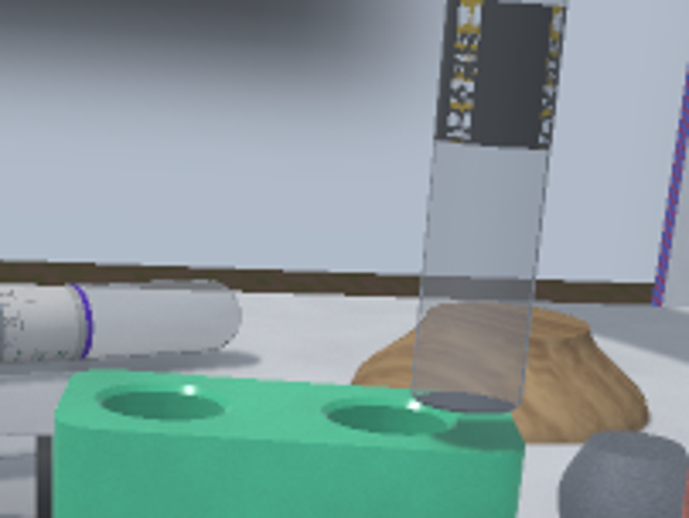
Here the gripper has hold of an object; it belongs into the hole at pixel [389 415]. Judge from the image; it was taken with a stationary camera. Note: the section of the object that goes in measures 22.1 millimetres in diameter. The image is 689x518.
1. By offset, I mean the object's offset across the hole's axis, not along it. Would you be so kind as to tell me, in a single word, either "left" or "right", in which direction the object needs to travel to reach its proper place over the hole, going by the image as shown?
left
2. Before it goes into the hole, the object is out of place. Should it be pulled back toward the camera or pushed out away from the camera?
Pushed out
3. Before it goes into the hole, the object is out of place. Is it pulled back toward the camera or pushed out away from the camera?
Pulled back
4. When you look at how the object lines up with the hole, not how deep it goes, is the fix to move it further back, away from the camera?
Yes
